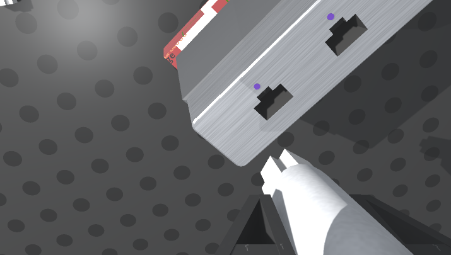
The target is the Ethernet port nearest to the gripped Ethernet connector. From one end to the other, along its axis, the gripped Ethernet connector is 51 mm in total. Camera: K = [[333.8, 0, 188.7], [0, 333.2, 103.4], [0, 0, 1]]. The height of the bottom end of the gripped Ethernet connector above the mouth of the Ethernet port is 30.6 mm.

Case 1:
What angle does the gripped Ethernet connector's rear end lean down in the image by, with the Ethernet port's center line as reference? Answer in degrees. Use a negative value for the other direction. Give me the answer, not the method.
-17
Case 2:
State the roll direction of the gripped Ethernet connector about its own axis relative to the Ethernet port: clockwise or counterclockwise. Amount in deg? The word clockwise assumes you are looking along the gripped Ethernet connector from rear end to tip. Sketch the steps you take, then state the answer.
Across its tip, its midline runs from [272, 193] to [296, 154]
Matched to the Ethernet port, that would run from [267, 190] to [301, 158]
So it's rolled about 16° counterclockwise
Final answer: Counterclockwise, 16°
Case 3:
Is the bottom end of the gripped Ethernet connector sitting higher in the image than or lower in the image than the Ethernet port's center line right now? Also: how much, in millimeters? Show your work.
Tip at [284, 174], Ethernet port at [273, 102]
Gap along the axis ≈ 30.6 mm
Pushed straight in, it lands at [253, 122]
Its miss has a component of 19.0 px down in the image
Scale that way ≈ 2.75 px/mm
Offset = 19.0 / 2.75 = 6.9 mm
Final answer: Lower, 6.9 mm
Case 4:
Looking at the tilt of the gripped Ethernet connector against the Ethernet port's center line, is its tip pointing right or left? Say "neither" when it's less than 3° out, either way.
Right
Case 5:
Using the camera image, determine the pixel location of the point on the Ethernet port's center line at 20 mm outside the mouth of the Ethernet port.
[296, 129]
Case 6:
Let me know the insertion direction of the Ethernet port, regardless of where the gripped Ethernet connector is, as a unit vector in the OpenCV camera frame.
[-0.08, -0.38, 0.92]
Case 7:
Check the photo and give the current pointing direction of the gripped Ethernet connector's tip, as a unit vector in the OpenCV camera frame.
[0.08, -0.10, 0.99]
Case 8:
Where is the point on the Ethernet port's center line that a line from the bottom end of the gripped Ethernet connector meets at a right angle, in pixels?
[312, 149]
